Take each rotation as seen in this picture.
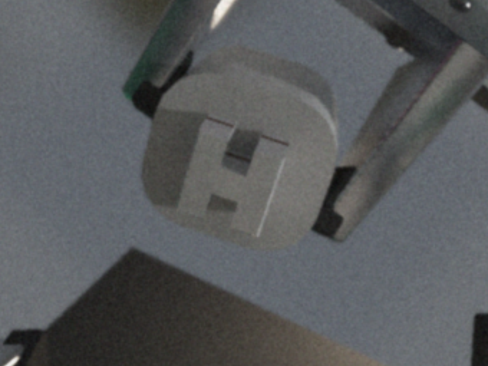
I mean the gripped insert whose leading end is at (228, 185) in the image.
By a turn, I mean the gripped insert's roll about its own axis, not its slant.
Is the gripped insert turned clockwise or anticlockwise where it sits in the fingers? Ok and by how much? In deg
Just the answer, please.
17° anticlockwise

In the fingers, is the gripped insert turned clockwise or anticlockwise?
Anticlockwise
